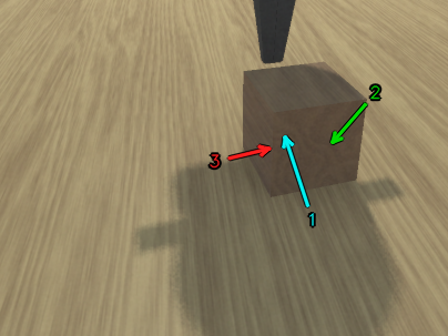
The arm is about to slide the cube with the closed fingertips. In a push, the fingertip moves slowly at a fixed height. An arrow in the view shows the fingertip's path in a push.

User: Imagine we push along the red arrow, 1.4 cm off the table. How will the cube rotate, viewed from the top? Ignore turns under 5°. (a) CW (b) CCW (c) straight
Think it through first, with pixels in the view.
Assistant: The push goes from (229, 158) to (268, 148).
In the view, it goes mostly right.
The center of mass is at (299, 125). Projected to the push's height, it's at (298, 142).
The push's line passes through the center of mass.
Pushing right, through the center of mass, slides it with almost no turn.
Answer: c
